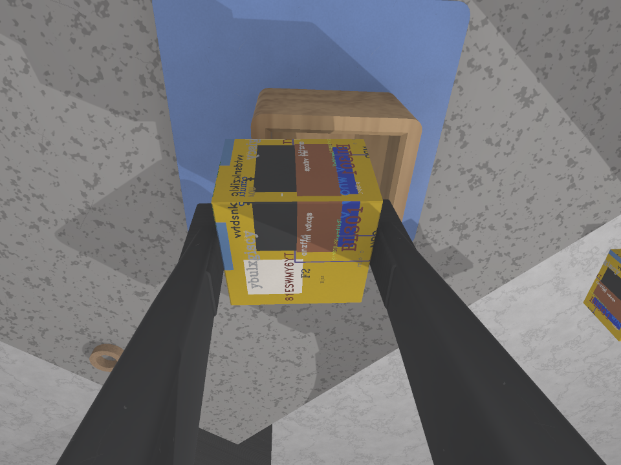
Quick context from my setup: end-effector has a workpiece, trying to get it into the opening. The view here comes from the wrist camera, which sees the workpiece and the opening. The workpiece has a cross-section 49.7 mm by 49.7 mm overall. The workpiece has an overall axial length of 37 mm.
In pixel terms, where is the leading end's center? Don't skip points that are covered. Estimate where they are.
(294, 193)
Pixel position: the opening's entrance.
(331, 194)
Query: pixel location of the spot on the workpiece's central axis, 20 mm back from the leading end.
(296, 226)
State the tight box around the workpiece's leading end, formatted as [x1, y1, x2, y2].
[225, 138, 363, 237]
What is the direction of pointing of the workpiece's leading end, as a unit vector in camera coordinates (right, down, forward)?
[-0.05, -0.68, 0.73]
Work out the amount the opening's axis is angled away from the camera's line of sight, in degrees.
29 degrees
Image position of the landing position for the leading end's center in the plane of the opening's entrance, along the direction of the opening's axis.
(294, 185)
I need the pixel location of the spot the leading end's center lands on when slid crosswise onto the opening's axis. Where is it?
(332, 201)
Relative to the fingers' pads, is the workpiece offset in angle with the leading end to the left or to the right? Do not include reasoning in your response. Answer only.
right
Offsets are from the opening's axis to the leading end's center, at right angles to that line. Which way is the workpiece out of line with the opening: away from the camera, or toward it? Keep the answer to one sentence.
It is out of line toward the camera.
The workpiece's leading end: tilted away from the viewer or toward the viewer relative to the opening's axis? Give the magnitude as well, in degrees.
toward, 10 degrees
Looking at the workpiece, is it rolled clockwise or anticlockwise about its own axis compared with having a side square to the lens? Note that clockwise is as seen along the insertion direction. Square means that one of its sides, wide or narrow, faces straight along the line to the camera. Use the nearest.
clockwise
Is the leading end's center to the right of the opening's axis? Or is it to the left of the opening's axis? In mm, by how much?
left, 15.1 mm
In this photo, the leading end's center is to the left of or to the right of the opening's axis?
left
